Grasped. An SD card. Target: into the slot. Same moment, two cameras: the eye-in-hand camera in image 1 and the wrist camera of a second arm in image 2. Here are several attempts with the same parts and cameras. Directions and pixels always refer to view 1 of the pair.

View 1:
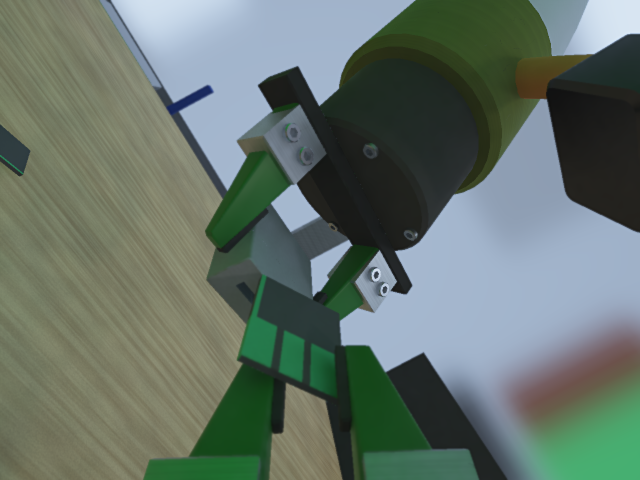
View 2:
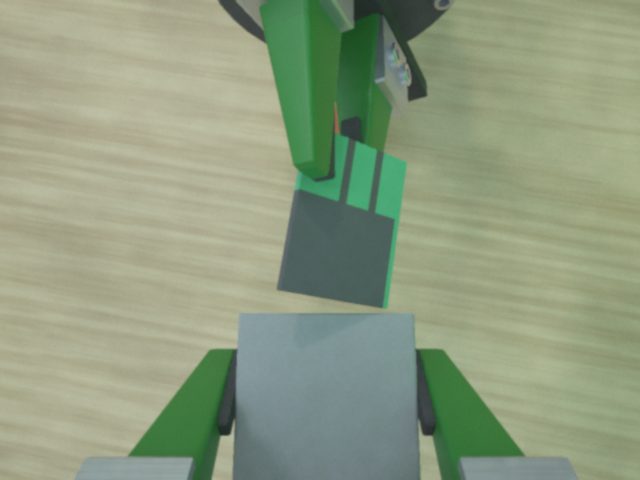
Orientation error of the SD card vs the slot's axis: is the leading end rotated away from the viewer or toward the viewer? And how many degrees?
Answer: 8.6 degrees away
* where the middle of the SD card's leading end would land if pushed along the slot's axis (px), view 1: (299, 291)

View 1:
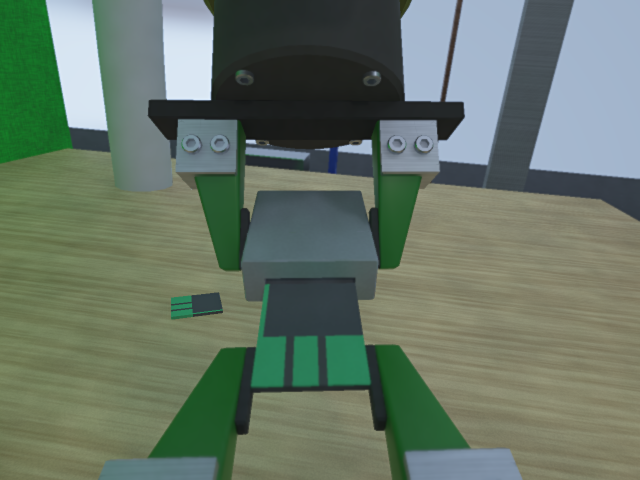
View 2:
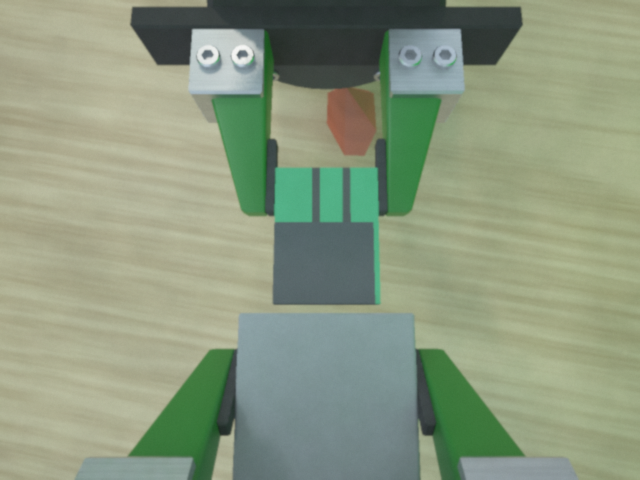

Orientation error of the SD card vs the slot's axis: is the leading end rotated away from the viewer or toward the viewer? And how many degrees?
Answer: 0.0 degrees
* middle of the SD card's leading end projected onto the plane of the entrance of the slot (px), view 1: (310, 281)

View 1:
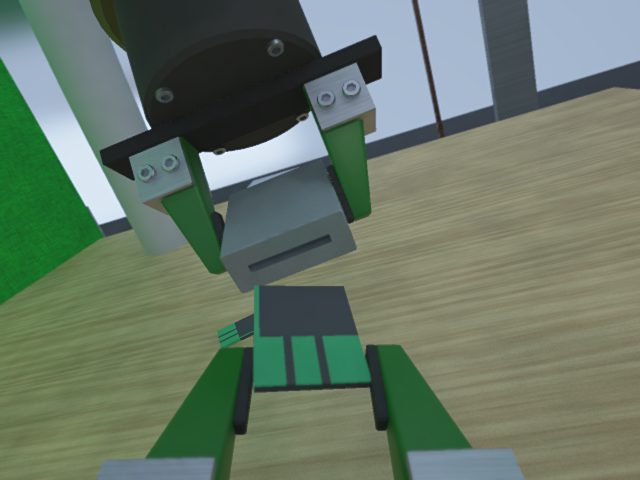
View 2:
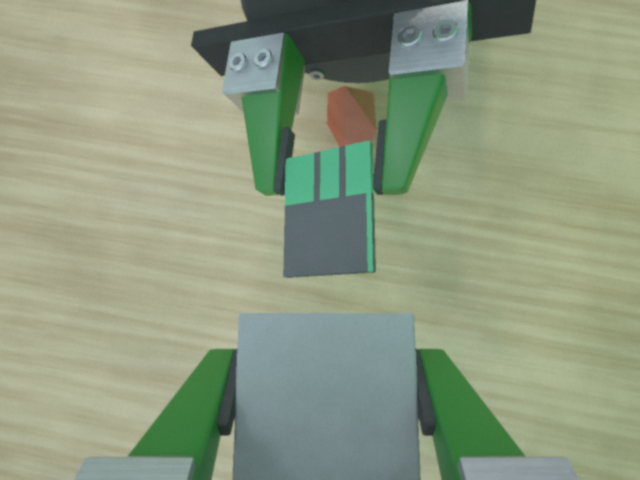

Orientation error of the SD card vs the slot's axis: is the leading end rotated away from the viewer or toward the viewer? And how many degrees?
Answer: 1.0 degrees toward
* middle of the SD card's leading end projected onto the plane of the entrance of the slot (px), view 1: (296, 269)

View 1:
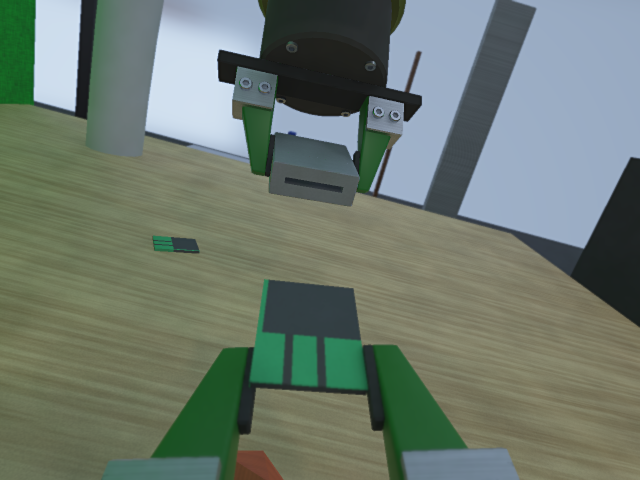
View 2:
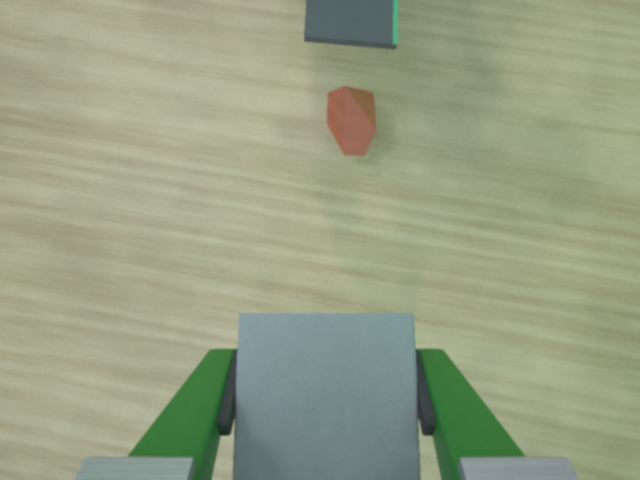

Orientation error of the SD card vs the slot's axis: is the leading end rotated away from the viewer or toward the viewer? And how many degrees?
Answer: 1.9 degrees toward
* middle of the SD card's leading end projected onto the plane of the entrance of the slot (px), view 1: (299, 184)
